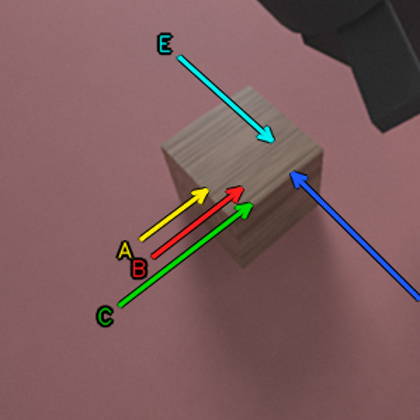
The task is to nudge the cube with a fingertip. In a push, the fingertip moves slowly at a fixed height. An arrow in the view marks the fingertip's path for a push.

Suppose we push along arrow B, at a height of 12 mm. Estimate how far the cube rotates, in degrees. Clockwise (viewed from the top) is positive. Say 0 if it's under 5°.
0
